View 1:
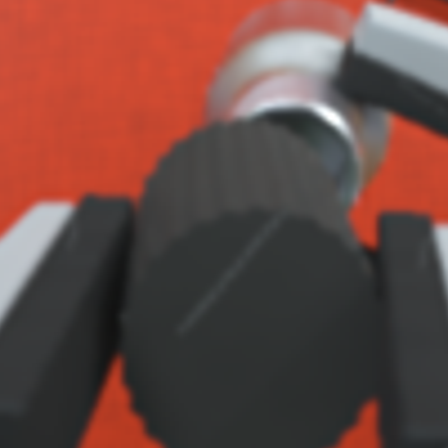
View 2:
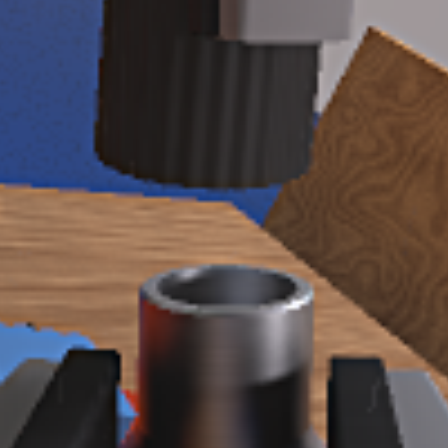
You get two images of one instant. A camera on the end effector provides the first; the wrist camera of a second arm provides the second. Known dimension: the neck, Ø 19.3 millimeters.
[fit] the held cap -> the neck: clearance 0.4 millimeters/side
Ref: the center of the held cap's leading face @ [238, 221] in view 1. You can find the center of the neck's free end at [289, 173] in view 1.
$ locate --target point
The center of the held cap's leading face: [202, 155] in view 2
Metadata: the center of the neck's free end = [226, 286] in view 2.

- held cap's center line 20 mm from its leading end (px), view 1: [248, 293]
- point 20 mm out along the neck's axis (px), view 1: [281, 232]
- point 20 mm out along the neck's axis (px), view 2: [230, 104]
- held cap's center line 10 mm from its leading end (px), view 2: [209, 69]
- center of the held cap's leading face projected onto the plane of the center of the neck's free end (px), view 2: [200, 274]
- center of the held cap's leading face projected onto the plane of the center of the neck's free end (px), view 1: [247, 182]

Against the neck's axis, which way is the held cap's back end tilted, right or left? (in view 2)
right

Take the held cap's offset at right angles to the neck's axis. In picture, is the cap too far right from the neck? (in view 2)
No

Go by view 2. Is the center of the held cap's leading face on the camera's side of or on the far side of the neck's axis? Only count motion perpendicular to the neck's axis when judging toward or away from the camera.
far side

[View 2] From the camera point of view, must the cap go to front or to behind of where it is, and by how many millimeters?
To front, 5 mm

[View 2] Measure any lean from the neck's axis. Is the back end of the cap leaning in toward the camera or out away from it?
toward

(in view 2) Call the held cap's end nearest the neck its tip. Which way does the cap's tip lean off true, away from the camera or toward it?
Away
